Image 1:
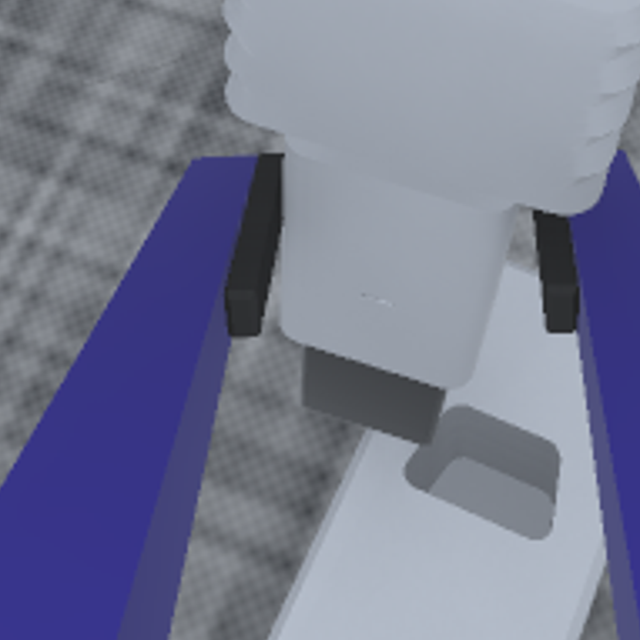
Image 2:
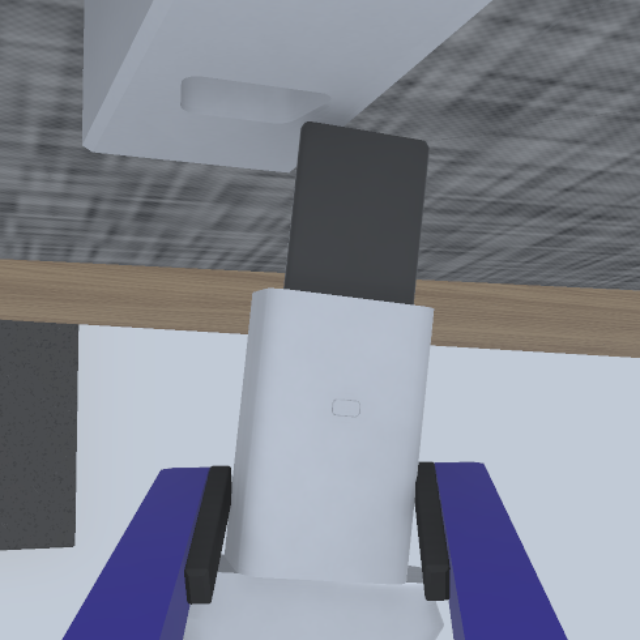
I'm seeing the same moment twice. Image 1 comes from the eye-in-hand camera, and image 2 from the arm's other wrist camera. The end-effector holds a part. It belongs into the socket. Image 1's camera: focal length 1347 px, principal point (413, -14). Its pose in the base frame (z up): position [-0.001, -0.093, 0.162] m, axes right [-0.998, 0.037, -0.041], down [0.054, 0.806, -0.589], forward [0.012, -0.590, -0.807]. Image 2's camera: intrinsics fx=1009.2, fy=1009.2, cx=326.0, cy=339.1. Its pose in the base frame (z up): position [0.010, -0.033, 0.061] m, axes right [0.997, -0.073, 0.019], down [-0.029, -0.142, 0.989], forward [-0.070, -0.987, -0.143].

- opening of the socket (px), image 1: (489, 466)
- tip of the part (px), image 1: (376, 391)
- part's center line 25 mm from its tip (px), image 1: (394, 271)
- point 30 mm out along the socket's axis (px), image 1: (491, 361)
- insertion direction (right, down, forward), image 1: [0.04, 0.59, 0.81]
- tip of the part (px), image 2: (358, 138)
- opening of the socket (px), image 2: (248, 102)
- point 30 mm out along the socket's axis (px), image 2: (250, 382)
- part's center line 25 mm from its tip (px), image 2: (335, 358)
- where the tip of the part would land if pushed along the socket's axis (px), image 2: (358, 123)
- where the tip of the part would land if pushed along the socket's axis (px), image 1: (377, 397)
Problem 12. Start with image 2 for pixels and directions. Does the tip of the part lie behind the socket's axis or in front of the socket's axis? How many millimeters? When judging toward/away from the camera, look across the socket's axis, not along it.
6.9 mm behind
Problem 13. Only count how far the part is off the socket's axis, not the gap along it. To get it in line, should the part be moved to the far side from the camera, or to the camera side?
To the camera side, 6.9 mm.
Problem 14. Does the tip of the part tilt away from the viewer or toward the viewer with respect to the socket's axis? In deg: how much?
6° toward
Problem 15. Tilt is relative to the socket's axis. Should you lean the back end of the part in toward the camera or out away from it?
toward
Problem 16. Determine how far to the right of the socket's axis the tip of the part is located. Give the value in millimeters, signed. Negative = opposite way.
12.0
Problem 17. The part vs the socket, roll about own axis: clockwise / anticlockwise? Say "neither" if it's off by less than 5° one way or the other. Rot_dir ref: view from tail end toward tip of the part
anticlockwise
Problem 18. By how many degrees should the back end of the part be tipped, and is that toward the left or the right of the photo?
7°, toward the right.
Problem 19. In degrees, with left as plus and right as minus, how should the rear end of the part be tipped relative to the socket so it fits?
-7°
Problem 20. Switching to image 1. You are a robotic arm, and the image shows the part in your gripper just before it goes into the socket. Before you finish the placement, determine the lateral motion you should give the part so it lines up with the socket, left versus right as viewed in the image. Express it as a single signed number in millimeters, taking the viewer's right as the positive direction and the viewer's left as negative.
+11.0 mm
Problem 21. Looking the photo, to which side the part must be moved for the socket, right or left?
Right
